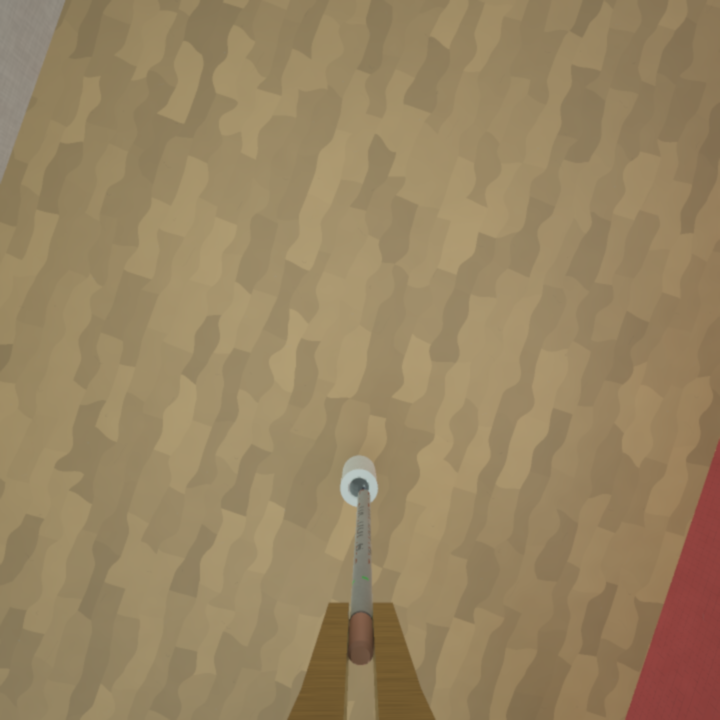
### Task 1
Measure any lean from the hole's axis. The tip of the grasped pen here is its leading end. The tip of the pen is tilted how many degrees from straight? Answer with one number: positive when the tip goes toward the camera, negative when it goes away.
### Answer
+2.1°

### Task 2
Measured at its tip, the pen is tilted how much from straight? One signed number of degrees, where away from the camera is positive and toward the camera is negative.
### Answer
-2.1°

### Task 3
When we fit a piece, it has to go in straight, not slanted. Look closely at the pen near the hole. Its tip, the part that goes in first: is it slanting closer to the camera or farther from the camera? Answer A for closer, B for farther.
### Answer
A

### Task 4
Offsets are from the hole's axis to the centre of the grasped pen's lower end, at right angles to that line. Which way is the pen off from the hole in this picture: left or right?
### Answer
right

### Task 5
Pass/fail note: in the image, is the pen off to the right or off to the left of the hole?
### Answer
Off to the right

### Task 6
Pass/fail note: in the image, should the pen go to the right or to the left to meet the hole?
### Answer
To the left

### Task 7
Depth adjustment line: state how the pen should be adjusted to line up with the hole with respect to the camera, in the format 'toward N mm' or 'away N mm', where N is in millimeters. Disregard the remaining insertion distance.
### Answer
away 2 mm

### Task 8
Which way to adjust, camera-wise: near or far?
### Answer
Far.

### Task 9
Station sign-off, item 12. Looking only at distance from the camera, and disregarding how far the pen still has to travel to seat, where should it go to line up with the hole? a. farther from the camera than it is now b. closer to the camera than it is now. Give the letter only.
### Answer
a
